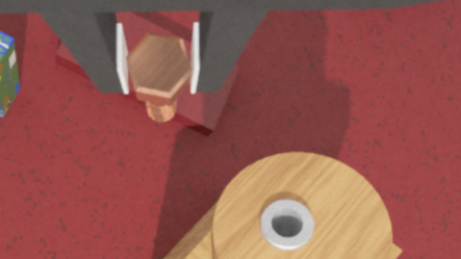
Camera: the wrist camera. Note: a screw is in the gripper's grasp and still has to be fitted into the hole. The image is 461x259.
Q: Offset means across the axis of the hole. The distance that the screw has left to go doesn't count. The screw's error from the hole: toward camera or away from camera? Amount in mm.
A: Away from camera, 32.4 mm.

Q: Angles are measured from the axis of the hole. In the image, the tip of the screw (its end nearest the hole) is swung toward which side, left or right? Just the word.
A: left

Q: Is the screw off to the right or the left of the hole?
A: It's off to the left.

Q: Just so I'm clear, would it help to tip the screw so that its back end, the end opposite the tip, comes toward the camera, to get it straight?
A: No

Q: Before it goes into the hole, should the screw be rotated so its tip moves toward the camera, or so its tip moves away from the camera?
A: It should be rotated so its tip moves toward the camera.

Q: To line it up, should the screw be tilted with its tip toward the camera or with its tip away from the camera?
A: Tilt it 20° with its tip toward the camera.
